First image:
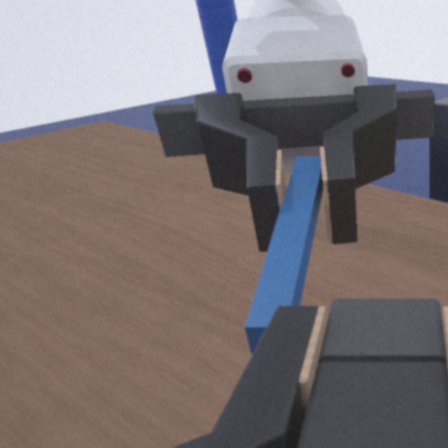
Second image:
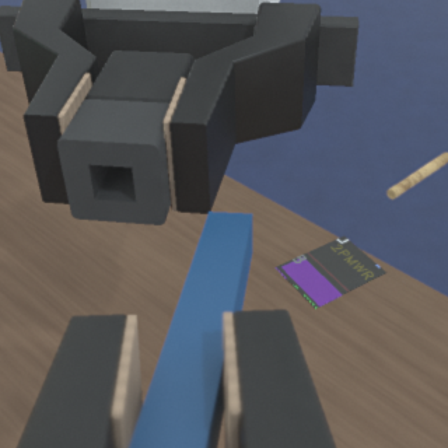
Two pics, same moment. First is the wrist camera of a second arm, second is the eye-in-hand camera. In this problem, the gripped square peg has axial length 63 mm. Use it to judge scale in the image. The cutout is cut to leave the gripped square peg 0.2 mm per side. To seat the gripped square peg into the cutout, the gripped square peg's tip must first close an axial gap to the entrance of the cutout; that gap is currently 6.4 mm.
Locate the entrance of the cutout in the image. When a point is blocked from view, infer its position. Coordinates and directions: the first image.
(386, 343)
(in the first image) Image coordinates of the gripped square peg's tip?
(268, 340)
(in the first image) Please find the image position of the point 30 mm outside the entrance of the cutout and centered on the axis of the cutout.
(390, 261)
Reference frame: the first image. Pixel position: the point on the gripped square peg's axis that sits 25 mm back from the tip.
(289, 254)
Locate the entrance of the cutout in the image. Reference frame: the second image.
(112, 183)
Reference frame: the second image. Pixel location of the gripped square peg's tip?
(230, 232)
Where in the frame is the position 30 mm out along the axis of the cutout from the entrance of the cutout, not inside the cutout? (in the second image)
(60, 300)
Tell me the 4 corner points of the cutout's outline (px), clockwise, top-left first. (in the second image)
(88, 164), (131, 167), (136, 202), (94, 199)
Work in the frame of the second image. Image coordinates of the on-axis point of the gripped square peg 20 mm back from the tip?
(215, 291)
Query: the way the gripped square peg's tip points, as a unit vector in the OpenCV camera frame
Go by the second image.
[0.13, -0.36, 0.92]
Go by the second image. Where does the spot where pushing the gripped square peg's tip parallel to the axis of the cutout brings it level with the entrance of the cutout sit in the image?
(235, 210)
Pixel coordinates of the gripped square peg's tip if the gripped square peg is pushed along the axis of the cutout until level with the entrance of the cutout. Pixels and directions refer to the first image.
(259, 362)
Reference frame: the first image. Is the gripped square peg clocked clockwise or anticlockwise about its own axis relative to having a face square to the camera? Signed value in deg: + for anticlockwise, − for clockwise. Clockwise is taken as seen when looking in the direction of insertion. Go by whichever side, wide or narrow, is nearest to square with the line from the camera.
-16
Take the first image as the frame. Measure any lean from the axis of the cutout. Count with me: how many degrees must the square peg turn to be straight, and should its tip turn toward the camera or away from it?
13 degrees, toward the camera.
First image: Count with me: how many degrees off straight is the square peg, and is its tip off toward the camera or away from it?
13 degrees, away from the camera.
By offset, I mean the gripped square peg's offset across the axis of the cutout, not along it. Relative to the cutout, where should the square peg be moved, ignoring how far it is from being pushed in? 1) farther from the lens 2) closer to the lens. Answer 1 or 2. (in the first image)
2
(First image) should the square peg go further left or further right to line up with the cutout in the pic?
further right
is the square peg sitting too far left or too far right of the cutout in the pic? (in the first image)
too far left
